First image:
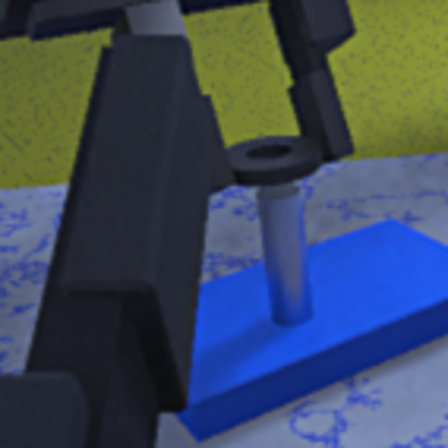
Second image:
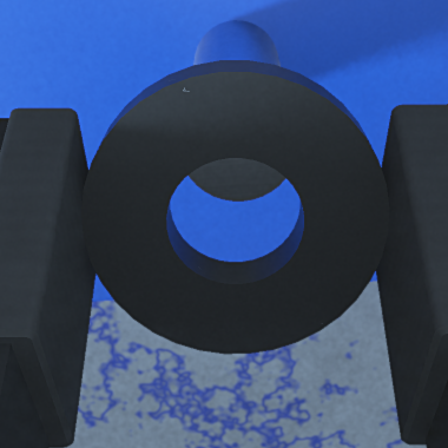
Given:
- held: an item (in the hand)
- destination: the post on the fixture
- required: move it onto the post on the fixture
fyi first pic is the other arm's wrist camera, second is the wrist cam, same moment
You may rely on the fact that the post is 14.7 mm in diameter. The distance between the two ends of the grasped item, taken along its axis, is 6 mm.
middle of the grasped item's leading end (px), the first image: [270, 168]
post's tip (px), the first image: [278, 191]
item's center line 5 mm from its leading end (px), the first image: [269, 154]
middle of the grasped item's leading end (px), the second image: [235, 203]
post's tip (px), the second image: [238, 146]
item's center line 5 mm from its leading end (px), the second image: [235, 220]
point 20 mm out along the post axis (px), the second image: [239, 209]
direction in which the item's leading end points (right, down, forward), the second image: [0.00, -0.39, 0.92]
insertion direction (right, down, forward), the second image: [0.00, -0.39, 0.92]
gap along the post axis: 6 mm
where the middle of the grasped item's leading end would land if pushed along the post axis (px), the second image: [235, 183]
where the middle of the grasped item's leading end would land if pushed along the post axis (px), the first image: [273, 186]
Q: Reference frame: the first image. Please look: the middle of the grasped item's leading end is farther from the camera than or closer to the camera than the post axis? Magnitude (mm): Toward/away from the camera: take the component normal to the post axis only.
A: farther, 5 mm
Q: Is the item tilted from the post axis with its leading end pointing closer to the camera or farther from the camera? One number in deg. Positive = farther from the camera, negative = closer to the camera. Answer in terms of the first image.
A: 0.0
